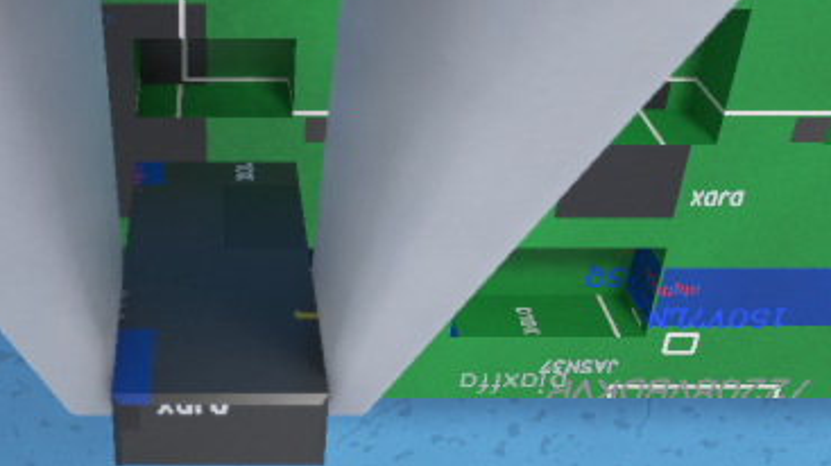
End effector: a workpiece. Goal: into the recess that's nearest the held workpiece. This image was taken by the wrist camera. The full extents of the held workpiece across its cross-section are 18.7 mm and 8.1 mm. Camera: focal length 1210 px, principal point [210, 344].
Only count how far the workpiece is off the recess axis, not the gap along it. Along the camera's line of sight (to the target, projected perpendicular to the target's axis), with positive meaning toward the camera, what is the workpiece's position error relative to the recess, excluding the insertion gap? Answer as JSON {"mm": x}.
{"mm": -0.9}
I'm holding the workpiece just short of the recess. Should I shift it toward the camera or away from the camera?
I should shift it toward the camera.
